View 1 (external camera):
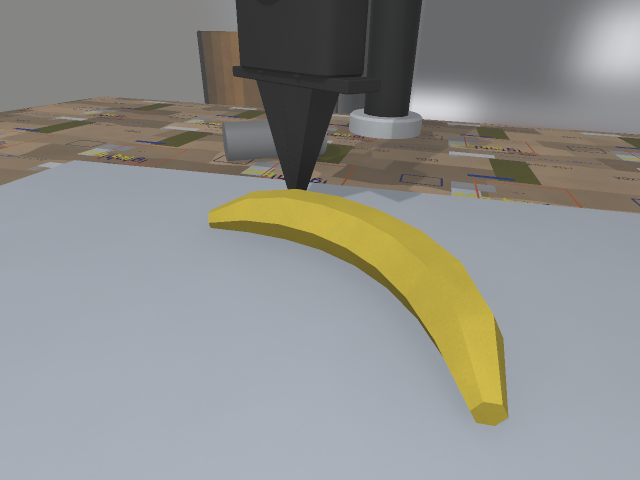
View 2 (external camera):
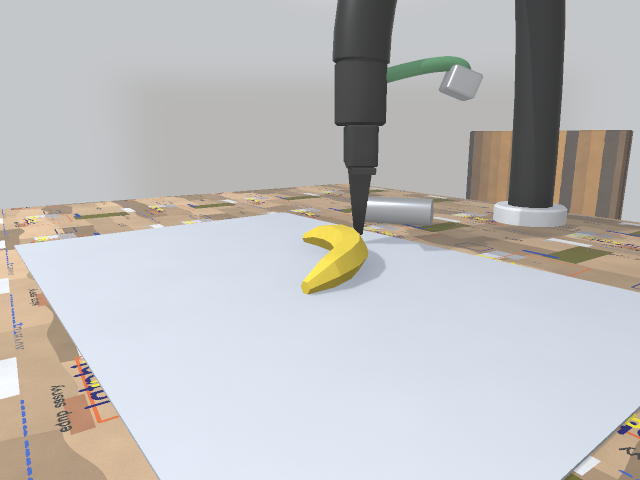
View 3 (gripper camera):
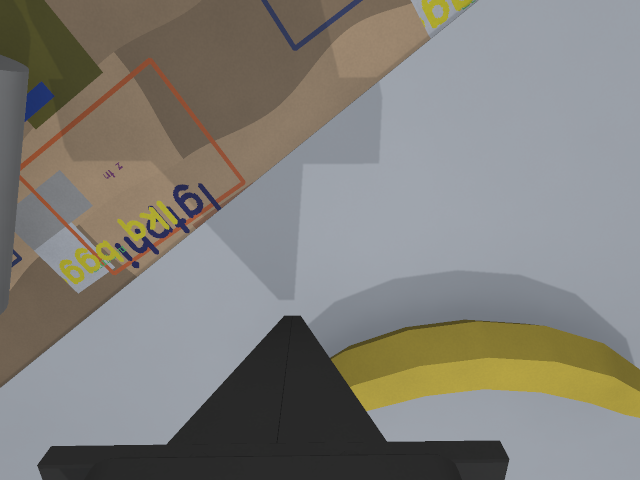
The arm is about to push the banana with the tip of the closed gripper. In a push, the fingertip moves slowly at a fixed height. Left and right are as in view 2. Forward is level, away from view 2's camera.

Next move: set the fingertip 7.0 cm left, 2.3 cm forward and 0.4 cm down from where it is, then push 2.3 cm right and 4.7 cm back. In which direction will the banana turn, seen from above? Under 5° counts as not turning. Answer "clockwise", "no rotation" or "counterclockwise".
no rotation
